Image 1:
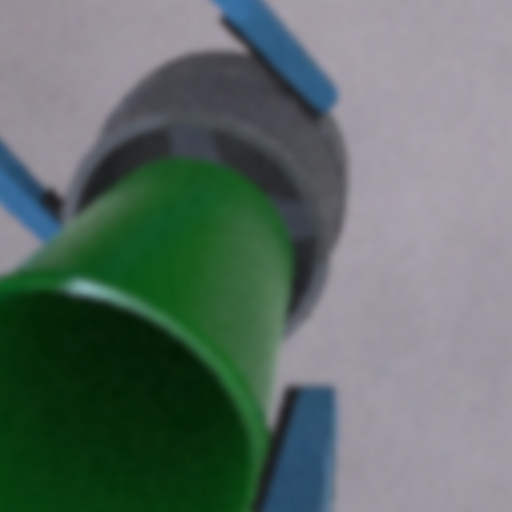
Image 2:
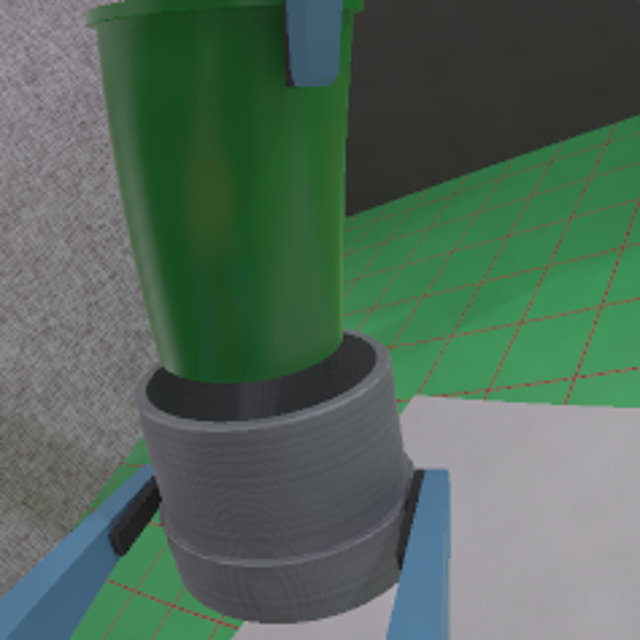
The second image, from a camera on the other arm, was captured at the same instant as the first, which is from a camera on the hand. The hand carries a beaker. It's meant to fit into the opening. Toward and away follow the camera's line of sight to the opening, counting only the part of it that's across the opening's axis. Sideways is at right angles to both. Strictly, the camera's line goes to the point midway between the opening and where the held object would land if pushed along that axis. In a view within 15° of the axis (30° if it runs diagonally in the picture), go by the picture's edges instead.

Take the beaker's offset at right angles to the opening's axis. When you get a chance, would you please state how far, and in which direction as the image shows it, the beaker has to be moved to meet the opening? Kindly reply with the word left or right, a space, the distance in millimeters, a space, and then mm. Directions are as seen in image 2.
right 0.9 mm
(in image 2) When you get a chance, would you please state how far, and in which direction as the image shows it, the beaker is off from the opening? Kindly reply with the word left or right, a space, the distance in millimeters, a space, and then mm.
left 0.9 mm
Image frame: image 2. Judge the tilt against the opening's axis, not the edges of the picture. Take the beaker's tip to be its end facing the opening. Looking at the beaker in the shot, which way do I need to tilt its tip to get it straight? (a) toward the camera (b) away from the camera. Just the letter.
a
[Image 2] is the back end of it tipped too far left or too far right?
right
